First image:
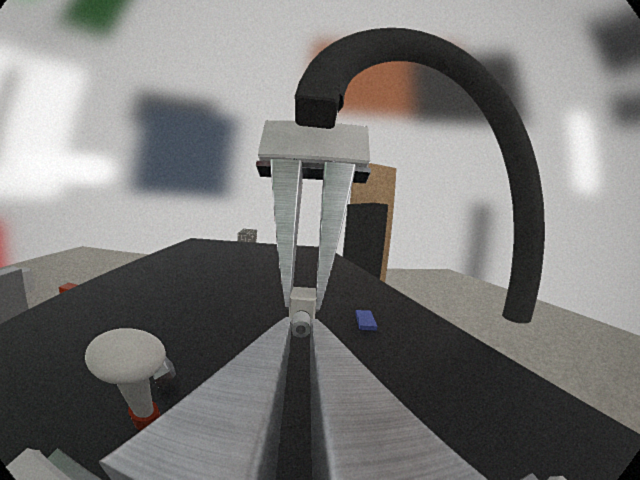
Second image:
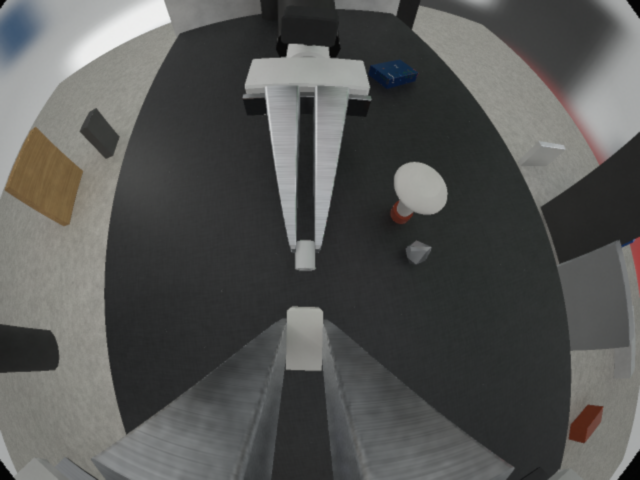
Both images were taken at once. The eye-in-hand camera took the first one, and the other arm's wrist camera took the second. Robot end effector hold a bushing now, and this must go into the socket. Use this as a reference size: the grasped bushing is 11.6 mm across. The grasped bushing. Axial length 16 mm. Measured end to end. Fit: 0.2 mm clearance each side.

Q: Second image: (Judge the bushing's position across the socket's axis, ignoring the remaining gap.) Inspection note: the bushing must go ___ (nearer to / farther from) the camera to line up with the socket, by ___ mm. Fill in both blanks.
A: Farther from, 7.2 mm
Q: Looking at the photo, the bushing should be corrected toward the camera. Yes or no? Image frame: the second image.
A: No
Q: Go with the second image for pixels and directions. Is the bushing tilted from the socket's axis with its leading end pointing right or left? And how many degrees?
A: 2 degrees right
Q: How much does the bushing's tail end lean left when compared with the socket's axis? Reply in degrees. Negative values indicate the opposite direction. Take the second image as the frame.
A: 2
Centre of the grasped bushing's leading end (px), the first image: [301, 319]
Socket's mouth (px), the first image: [302, 317]
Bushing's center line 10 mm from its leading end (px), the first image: [301, 325]
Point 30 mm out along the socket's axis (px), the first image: [299, 333]
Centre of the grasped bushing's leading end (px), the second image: [305, 269]
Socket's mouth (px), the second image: [304, 307]
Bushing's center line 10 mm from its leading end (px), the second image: [305, 252]
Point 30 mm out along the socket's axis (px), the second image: [306, 259]
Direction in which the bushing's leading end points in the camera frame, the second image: [0.01, 0.96, -0.29]
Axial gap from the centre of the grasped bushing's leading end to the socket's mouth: 22.9 mm
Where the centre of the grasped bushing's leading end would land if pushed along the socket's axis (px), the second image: [304, 308]
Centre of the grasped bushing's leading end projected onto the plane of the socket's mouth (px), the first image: [303, 308]
